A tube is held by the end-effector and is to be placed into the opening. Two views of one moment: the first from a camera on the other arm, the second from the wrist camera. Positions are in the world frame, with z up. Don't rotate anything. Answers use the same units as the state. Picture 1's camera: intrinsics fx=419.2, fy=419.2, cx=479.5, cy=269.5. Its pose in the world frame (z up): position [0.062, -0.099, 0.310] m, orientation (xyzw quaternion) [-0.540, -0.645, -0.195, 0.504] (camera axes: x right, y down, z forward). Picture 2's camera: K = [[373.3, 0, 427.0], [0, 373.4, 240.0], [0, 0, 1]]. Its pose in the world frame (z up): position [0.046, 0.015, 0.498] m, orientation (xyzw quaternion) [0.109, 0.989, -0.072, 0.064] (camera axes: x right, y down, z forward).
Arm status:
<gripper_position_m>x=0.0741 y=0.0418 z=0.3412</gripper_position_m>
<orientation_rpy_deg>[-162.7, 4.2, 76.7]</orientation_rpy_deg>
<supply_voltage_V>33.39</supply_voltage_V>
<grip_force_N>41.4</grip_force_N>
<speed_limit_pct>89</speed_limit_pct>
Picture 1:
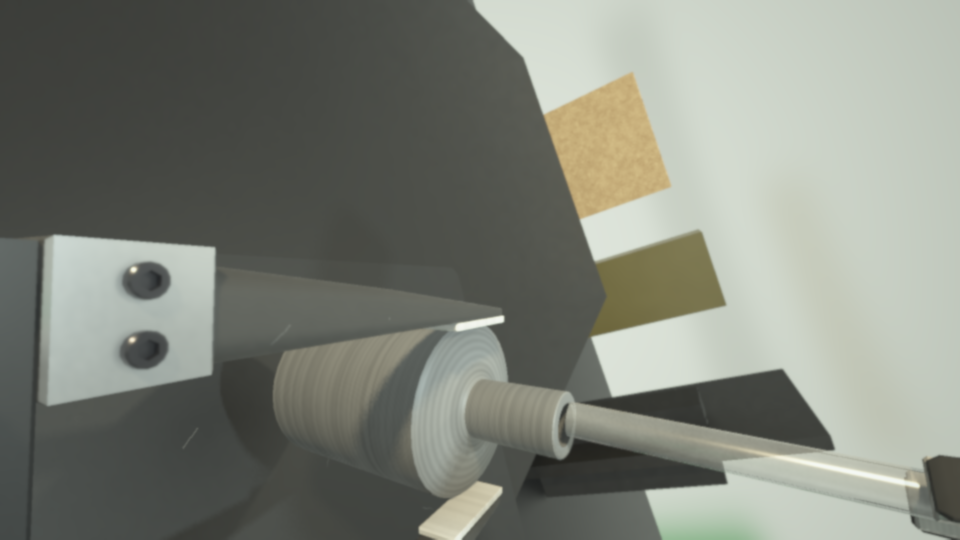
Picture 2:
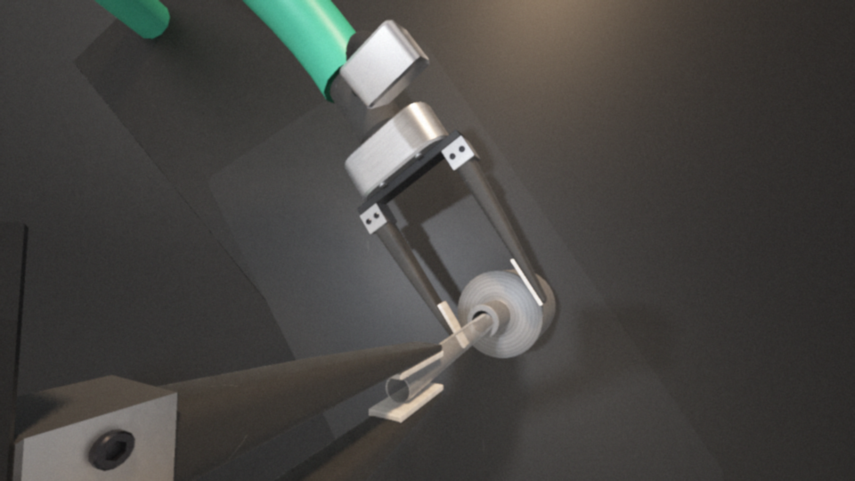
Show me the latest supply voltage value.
33.39 V
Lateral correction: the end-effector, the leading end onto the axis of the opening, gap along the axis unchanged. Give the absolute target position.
x=0.0761 y=0.0411 z=0.3406
